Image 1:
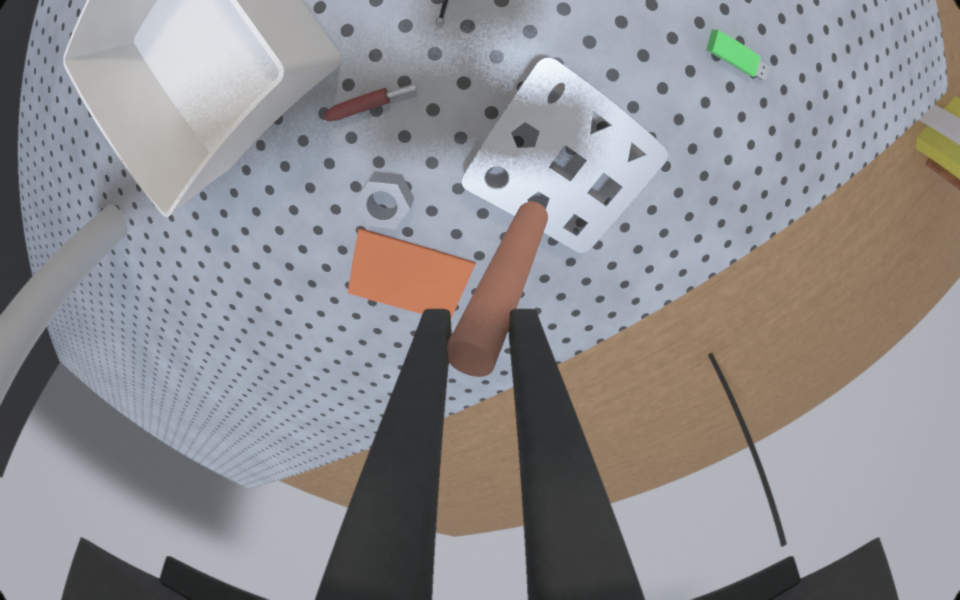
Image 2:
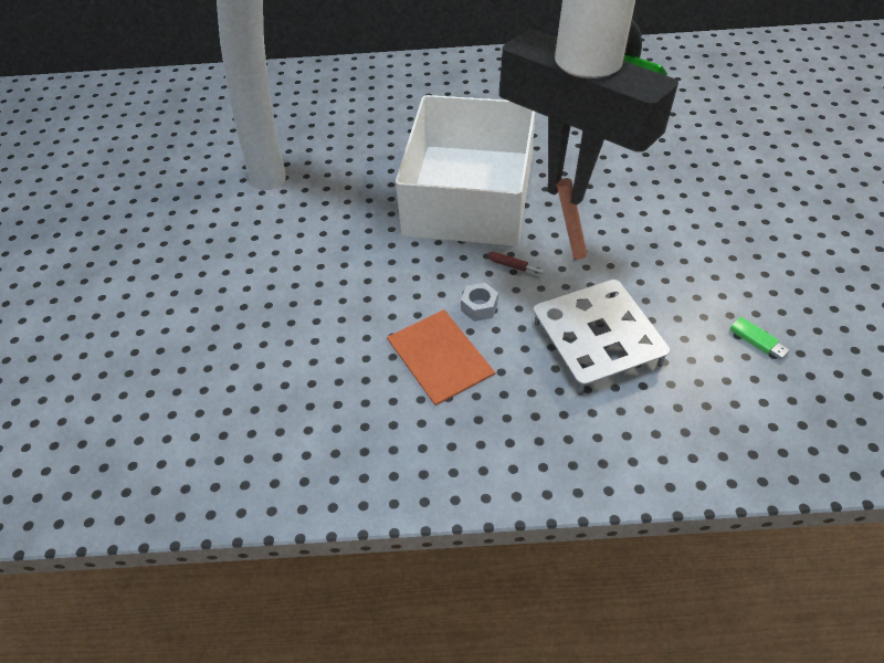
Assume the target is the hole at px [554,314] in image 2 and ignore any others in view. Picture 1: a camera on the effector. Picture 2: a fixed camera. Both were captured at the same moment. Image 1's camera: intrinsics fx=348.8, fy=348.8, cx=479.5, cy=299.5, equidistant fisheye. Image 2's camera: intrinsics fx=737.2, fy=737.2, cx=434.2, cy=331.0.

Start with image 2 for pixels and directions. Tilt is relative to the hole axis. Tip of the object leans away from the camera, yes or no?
No
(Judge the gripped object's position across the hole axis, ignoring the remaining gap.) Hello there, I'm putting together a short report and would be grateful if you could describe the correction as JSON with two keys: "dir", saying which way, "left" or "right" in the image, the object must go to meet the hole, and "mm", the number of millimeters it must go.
{"dir": "left", "mm": 15}
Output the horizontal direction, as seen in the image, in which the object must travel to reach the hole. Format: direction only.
left
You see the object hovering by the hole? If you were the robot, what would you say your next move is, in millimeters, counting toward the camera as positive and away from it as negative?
+7 mm
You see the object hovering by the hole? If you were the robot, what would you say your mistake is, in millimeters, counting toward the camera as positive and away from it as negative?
-7 mm
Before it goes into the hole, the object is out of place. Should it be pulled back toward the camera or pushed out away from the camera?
Pulled back
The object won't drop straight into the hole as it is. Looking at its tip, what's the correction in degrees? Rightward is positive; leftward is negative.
-17°
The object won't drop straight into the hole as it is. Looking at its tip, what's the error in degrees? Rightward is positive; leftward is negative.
+17°
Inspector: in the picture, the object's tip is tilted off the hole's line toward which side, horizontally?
Right
